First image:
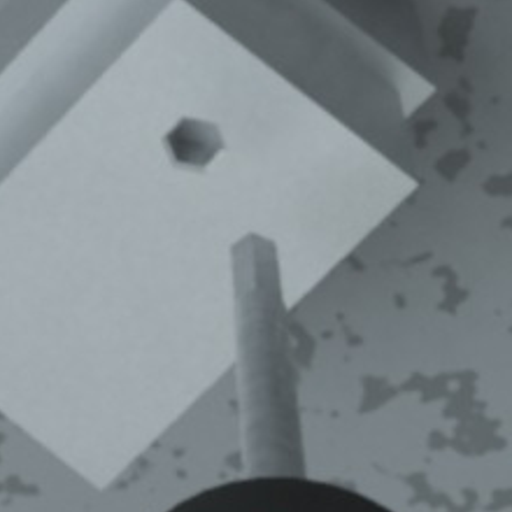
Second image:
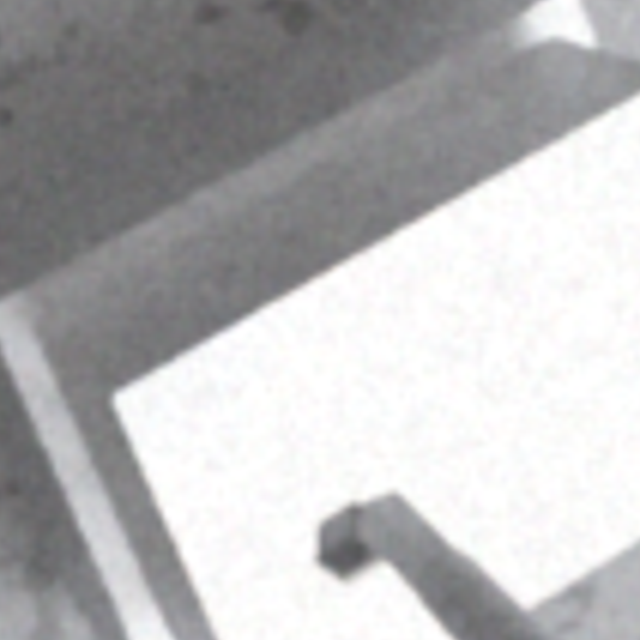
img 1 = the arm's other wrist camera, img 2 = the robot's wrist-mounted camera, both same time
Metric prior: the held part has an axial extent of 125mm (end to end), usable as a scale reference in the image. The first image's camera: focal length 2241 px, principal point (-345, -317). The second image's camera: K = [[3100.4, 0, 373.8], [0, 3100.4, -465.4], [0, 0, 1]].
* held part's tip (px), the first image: (254, 254)
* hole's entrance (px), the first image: (194, 145)
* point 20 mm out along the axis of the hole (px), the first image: (195, 264)
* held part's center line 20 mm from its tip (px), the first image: (266, 380)
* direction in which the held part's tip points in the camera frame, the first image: [0.21, -0.20, 0.96]
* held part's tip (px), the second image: (384, 519)
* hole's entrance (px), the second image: (351, 542)
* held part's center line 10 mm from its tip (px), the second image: (449, 584)
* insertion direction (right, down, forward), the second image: [-0.38, 0.00, 0.93]
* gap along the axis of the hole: 11.6 mm
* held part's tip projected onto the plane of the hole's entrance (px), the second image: (311, 462)
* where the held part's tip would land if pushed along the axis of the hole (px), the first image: (250, 185)

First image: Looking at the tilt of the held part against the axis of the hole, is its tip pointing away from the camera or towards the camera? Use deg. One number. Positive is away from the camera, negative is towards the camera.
+3

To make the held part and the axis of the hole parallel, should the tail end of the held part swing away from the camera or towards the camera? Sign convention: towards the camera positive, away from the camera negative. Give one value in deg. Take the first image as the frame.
-3

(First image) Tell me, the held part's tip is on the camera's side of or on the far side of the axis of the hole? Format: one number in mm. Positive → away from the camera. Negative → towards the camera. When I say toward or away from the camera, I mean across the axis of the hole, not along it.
+3.6

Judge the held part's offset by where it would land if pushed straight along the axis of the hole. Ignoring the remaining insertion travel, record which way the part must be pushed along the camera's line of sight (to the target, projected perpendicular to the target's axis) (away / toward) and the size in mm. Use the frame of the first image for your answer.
Toward, 3.6 mm

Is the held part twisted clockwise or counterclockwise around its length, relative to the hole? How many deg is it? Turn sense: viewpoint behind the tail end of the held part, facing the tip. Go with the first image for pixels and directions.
12 deg clockwise

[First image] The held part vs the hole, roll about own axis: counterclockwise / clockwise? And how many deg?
12 deg clockwise
